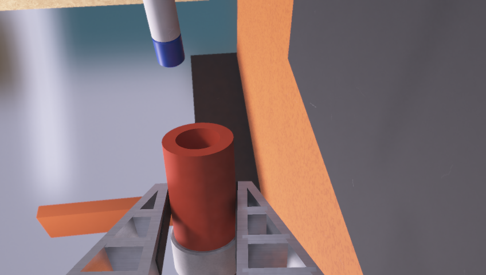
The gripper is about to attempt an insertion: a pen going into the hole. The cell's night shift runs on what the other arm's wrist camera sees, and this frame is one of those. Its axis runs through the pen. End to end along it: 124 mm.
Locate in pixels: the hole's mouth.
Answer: (197, 138)

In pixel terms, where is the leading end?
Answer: (171, 60)

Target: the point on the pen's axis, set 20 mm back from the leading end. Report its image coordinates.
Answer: (162, 14)

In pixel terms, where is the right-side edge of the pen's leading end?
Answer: (182, 59)

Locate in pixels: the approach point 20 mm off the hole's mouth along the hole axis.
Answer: (192, 82)

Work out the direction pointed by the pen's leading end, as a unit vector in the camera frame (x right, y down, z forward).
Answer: [0.04, 0.66, 0.75]

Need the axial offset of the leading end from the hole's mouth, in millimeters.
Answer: 17.2 mm

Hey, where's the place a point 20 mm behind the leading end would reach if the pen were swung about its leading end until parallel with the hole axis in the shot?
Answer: (165, 7)

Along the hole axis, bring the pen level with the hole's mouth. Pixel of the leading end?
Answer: (176, 101)

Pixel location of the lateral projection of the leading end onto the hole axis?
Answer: (193, 90)

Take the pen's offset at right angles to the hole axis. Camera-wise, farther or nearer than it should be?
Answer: Farther

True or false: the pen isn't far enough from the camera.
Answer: False

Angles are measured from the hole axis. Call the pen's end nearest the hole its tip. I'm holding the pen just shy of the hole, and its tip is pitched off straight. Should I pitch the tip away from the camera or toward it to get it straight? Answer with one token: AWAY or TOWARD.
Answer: TOWARD

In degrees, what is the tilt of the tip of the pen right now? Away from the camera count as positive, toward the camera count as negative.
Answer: +21°

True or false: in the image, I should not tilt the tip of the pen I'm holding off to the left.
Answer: False

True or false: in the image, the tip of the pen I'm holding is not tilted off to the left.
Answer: True

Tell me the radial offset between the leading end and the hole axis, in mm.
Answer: 34.0 mm
